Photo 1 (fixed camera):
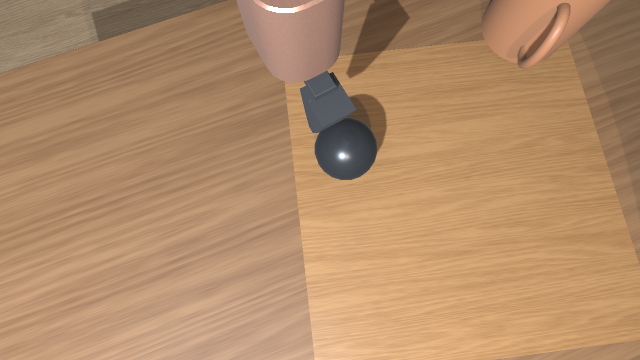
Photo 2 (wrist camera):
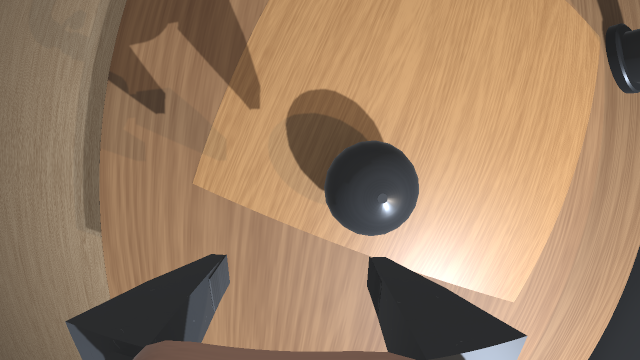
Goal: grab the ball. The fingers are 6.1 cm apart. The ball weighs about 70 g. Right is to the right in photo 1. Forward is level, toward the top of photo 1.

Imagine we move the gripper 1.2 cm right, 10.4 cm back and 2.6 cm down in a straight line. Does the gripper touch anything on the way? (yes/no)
no
